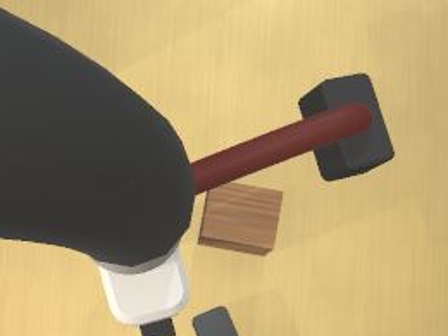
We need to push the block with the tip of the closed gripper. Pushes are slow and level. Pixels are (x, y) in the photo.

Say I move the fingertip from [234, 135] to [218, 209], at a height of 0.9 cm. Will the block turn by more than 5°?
Yes
